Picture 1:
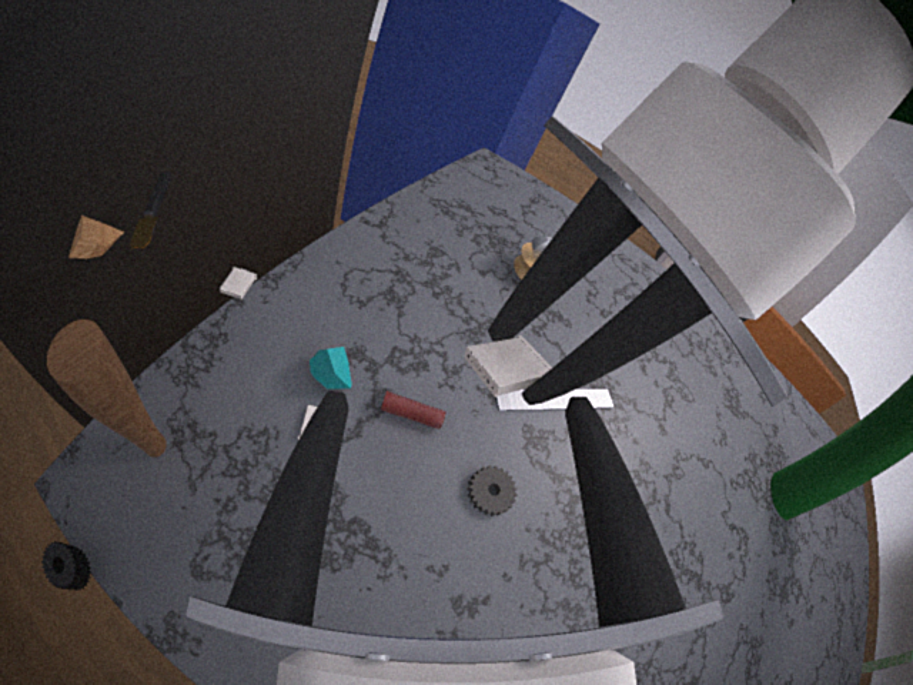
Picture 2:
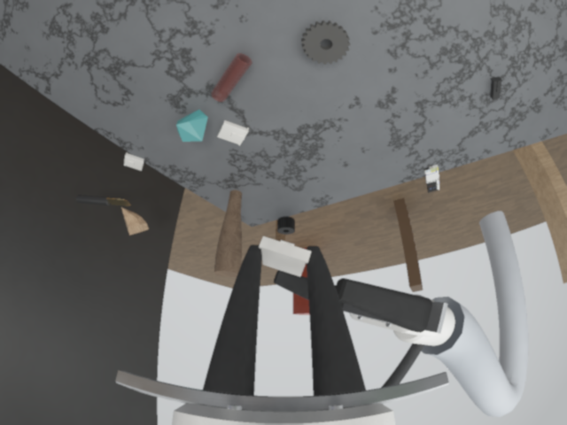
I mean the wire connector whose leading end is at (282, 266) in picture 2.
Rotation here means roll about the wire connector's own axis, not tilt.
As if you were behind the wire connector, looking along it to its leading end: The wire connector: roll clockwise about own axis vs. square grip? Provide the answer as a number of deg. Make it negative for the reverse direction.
+18
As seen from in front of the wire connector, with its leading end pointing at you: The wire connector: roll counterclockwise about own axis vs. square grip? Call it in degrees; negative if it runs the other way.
+18
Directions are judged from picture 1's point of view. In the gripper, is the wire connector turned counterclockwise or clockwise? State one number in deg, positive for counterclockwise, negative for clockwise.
+18
